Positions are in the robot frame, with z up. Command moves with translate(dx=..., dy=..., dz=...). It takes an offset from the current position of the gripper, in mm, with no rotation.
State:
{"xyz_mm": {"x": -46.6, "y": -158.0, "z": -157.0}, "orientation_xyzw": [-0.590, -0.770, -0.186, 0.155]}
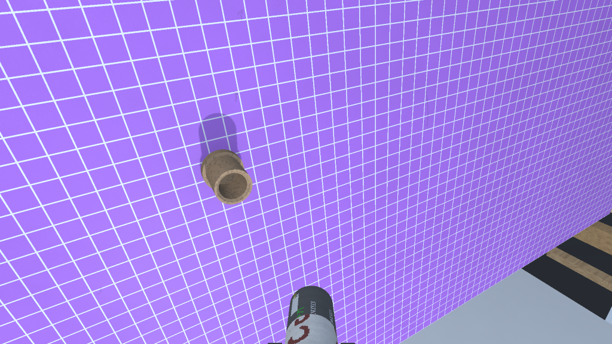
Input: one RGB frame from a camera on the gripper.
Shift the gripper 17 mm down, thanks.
translate(dx=0.0, dy=0.0, dz=-17.0)

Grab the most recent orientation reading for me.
[-0.590, -0.770, -0.186, 0.155]

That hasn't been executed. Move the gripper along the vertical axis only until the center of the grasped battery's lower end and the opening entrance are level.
translate(dx=0.0, dy=0.0, dz=-86.8)
